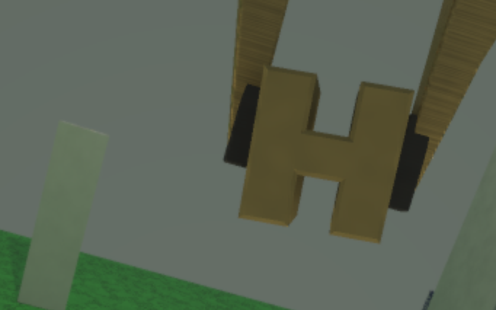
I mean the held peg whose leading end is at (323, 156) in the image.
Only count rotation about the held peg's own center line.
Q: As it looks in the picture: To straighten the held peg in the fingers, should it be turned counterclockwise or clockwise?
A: clockwise
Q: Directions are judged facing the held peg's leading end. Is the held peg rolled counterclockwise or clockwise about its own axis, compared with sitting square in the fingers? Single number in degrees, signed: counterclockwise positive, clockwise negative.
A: 6
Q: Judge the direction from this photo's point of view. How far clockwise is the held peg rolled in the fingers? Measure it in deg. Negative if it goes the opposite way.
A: -6
